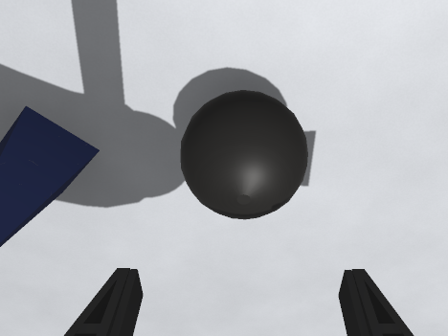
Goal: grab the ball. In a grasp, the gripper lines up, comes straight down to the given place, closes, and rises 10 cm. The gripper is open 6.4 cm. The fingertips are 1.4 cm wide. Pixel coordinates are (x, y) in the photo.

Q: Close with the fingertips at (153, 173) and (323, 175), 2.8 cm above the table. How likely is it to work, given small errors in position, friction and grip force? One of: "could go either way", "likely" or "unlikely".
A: likely
